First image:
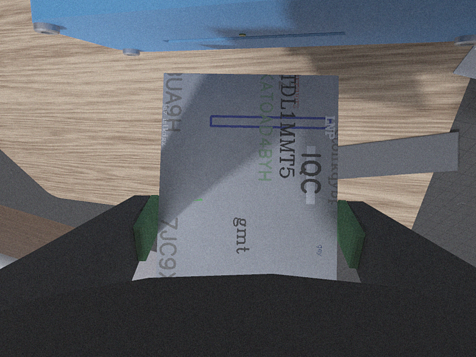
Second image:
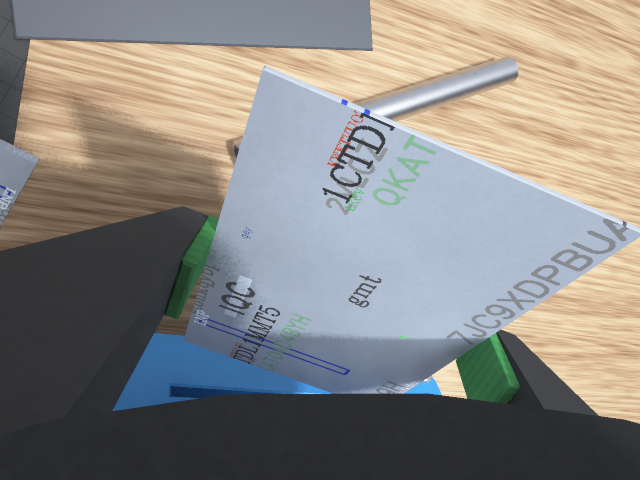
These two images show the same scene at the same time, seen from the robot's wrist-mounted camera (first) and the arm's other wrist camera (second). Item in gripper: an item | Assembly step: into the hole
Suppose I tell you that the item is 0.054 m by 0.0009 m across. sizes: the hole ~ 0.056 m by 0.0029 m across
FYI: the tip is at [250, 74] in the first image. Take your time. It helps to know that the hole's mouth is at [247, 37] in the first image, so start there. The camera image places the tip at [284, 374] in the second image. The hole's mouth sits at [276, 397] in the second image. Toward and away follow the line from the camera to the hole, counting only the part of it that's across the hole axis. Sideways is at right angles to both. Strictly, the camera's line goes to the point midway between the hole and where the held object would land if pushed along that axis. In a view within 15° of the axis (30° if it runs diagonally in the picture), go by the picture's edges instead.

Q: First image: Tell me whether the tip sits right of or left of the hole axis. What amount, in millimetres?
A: Right, 1 mm
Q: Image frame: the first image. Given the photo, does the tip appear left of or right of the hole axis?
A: Right
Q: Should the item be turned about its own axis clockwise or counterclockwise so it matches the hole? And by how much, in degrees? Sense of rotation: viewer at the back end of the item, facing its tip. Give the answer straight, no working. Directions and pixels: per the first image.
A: Counterclockwise, 17°
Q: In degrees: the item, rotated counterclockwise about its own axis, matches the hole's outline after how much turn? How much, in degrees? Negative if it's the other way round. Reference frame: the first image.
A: 17
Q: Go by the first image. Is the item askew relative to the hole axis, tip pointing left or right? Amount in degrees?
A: Left, 1°
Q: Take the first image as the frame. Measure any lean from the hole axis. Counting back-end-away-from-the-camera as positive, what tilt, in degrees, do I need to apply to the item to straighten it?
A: 15 degrees
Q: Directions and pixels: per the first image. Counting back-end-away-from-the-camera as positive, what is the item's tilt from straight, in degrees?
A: -15 degrees
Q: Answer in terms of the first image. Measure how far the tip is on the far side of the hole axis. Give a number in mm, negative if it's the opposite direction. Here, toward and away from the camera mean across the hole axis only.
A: 0
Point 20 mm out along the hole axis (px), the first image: [244, 105]
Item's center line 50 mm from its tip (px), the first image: [246, 236]
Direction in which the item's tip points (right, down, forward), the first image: [0.03, -1.00, 0.05]
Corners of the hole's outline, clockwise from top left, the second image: [171, 384], [366, 398], [368, 407], [170, 395]
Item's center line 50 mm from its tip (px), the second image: [357, 285]
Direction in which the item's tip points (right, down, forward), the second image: [-0.32, 0.53, 0.78]
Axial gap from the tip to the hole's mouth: 11 mm
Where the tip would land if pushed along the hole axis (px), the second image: [271, 396]
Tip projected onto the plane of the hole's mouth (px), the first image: [251, 37]
